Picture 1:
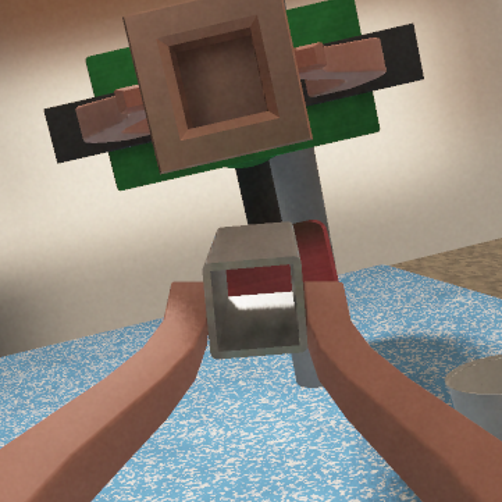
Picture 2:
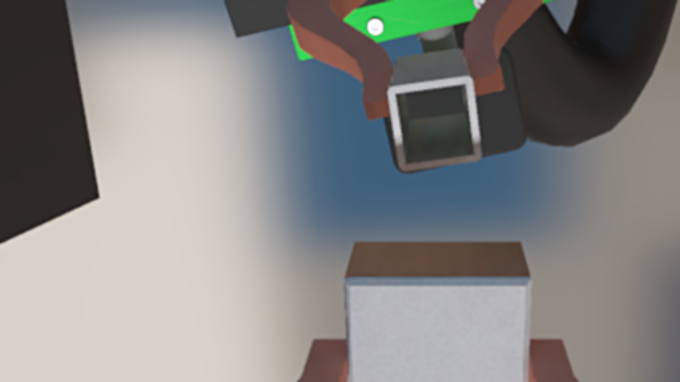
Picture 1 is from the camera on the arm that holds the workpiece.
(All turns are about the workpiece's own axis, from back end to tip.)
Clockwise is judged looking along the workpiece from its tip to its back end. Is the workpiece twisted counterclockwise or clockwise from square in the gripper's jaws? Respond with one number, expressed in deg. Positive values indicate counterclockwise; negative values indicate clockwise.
-5

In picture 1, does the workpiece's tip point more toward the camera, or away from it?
Away

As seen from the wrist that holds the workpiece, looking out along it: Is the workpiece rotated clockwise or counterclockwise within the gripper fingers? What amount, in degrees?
Counterclockwise, 5°
